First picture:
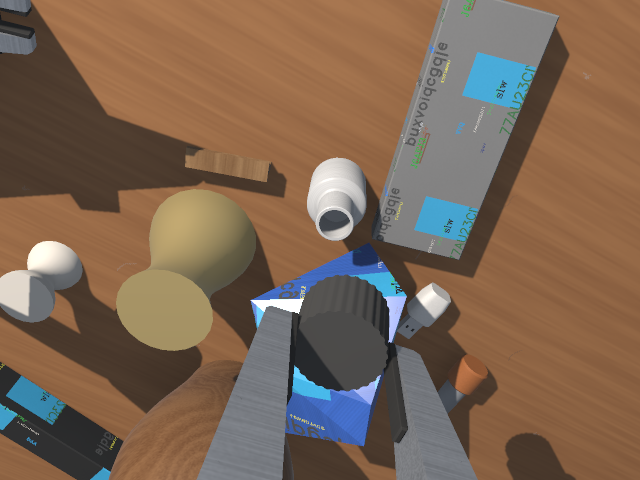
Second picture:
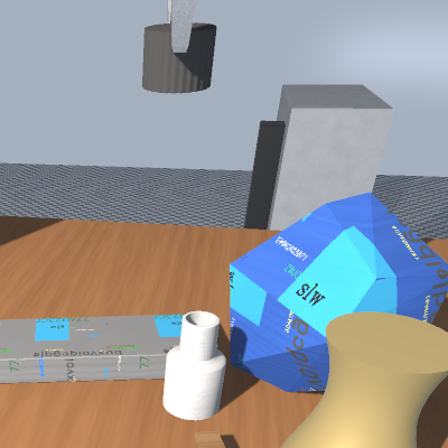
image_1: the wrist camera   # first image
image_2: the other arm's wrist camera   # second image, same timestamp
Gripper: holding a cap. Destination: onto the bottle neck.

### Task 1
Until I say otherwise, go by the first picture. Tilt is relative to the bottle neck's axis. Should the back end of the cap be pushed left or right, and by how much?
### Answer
Right, 4°
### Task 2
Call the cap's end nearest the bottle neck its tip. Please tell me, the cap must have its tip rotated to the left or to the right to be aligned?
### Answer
To the left.
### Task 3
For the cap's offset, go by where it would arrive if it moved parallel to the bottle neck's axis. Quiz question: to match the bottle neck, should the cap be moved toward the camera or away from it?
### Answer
Away from it
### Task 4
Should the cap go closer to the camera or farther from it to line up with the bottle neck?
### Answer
Farther
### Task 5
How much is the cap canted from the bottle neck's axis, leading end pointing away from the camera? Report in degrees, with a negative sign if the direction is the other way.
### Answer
2
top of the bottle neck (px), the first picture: [334, 224]
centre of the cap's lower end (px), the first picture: [345, 313]
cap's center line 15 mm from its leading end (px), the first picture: [339, 349]
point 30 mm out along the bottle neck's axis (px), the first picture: [331, 261]
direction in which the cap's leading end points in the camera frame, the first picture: [0.13, -0.43, 0.89]
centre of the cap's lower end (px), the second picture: [175, 86]
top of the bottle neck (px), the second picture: [201, 318]
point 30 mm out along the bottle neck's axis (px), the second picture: [209, 247]
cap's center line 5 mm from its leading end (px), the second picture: [177, 68]
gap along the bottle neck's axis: 84.3 mm
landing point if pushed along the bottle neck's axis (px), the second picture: [158, 318]
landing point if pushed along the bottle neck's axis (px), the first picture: [350, 186]
